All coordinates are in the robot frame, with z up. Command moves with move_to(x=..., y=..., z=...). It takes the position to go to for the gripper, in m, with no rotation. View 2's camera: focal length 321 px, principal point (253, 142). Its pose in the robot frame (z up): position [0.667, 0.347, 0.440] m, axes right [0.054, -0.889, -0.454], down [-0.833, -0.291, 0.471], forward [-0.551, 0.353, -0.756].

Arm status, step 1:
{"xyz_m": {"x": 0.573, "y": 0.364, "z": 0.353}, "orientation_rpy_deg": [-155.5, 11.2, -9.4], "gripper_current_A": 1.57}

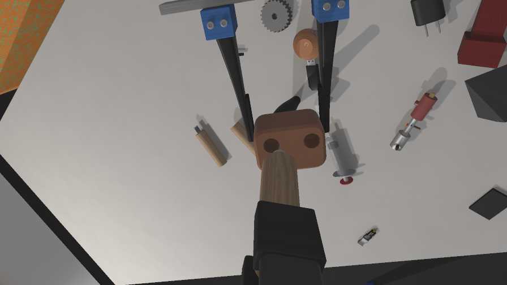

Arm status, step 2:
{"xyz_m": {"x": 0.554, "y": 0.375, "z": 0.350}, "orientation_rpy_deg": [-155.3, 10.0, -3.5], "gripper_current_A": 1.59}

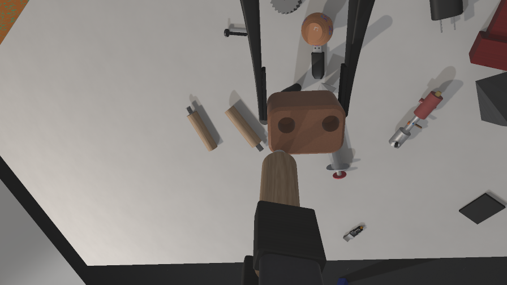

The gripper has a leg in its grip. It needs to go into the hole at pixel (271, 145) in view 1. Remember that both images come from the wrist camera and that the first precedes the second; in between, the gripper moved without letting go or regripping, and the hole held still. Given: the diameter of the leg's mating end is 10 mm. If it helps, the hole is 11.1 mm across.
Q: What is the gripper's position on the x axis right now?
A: 0.554
